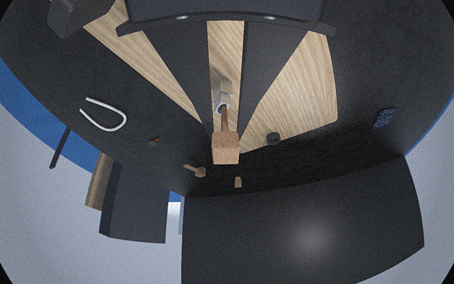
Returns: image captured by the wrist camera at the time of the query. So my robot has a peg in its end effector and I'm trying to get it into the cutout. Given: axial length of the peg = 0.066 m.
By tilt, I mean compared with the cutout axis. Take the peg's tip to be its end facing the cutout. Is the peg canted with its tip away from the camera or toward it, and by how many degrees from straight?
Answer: Tip away from the camera, 11°

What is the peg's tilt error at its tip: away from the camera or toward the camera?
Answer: The tip is off by 11° away from the camera.

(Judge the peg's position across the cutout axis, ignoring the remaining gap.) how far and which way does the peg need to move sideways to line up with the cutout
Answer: 3 mm left

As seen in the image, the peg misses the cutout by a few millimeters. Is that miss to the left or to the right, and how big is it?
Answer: To the right, 3 mm

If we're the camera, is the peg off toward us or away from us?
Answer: toward us

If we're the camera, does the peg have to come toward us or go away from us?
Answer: away from us

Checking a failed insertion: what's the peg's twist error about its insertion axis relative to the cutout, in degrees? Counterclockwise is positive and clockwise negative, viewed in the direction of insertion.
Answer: 25°

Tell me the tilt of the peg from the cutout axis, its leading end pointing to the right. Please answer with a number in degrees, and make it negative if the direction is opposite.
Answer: -1
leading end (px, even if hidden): (224, 111)
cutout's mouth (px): (222, 109)
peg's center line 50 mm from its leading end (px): (225, 142)
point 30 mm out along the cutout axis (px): (221, 128)
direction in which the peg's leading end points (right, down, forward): [-0.03, -0.71, 0.70]
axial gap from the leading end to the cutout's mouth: 8 mm
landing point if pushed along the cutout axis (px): (224, 106)
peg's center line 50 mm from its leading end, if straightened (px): (224, 149)
